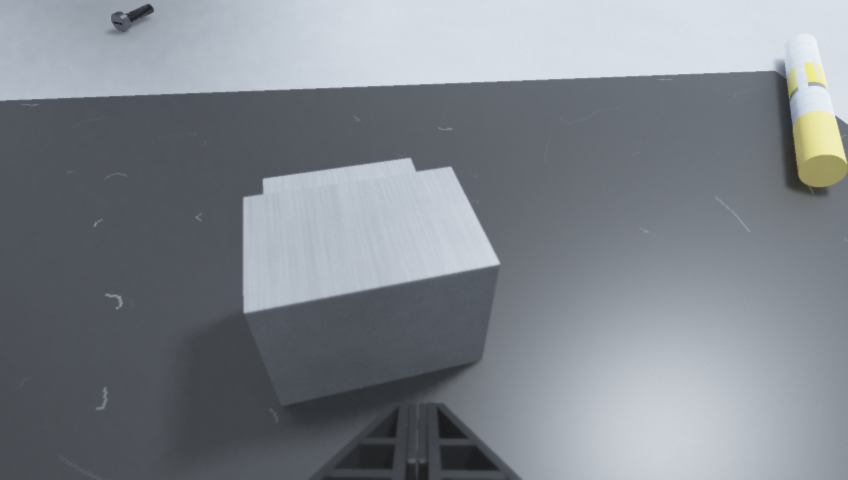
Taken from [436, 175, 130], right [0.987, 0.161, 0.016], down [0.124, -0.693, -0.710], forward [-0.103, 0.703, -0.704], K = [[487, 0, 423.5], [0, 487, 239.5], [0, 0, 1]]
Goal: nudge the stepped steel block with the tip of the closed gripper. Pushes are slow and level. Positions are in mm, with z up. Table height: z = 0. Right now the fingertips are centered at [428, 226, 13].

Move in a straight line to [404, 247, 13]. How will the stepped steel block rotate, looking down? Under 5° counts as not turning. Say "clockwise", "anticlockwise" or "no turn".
clockwise
